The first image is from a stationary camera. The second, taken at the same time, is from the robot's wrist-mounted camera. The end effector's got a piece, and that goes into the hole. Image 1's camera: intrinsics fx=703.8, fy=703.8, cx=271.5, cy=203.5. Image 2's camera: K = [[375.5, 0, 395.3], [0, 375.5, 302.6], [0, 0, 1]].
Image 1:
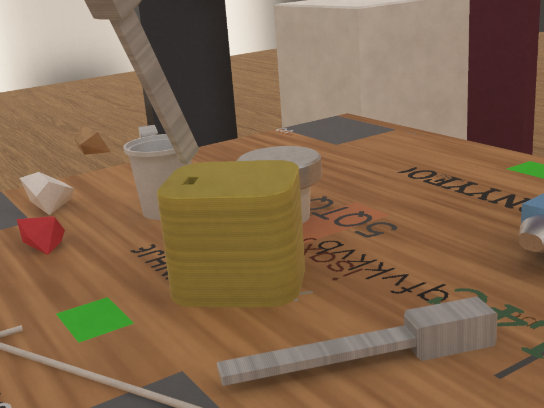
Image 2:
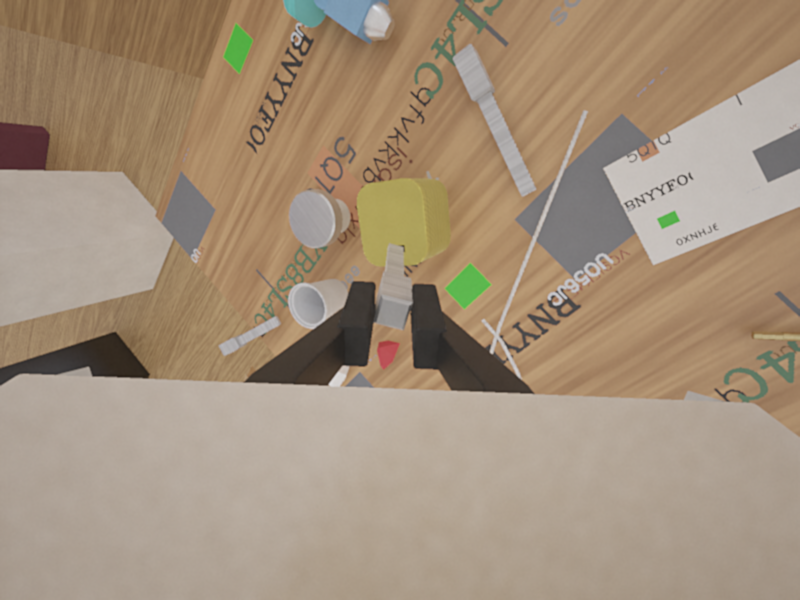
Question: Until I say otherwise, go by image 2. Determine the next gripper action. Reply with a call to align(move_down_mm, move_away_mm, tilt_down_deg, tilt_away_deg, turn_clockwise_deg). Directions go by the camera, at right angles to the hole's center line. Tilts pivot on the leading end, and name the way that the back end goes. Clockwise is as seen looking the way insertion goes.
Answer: align(1.1, 4.1, -15, 22, -24)

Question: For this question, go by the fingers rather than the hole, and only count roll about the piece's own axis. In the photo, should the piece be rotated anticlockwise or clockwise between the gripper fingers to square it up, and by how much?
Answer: It should be rotated 13.0° anticlockwise between the fingers.

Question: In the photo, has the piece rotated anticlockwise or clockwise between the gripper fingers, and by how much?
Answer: It has rotated 13.0° clockwise between the fingers.
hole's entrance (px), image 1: (190, 180)
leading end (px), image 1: (190, 157)
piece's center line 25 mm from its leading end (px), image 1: (161, 96)
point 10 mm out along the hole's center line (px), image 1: (187, 151)
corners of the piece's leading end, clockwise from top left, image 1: (193, 149), (199, 149), (187, 165), (181, 164)
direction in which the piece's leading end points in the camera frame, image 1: [0.28, 0.70, 0.66]
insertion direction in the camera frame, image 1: [0.07, 0.94, 0.34]
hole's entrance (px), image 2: (397, 249)
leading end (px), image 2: (395, 247)
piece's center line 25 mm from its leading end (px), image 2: (394, 262)
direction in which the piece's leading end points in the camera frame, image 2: [0.01, -0.41, 0.91]
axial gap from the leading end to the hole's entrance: 9.3 mm
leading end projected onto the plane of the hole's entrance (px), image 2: (403, 244)
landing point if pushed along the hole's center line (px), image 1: (193, 183)

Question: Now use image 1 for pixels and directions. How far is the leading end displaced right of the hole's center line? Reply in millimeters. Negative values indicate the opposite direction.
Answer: +0.9

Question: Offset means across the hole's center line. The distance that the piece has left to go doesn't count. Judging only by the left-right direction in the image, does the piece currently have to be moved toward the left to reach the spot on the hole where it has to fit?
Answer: Yes
